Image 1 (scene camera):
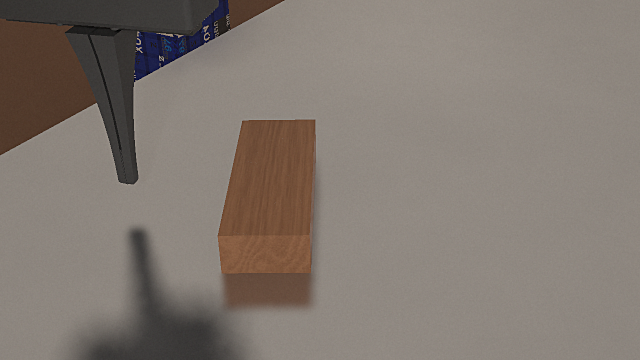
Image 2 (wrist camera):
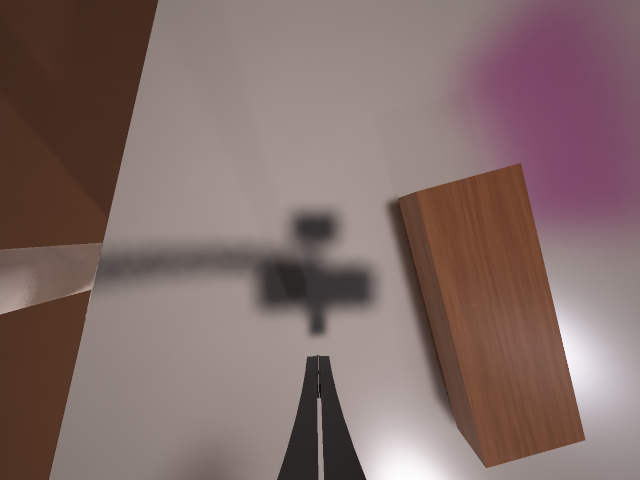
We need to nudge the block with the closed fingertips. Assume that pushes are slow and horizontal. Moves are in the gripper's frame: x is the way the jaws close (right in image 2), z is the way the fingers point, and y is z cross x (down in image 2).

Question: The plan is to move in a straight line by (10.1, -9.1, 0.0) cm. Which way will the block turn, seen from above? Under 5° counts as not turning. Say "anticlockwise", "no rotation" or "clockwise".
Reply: clockwise

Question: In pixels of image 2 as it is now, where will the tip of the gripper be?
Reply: (513, 177)

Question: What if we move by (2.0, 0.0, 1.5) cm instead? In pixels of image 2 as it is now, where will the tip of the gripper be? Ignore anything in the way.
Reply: (352, 346)

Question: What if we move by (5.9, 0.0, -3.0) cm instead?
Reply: (466, 393)

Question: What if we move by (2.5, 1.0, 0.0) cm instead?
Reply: (367, 377)

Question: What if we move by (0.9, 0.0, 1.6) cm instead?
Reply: (332, 346)

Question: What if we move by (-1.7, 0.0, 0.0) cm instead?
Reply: (284, 361)

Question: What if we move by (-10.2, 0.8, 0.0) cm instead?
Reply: (117, 383)

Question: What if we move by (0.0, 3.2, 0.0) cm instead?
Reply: (319, 421)
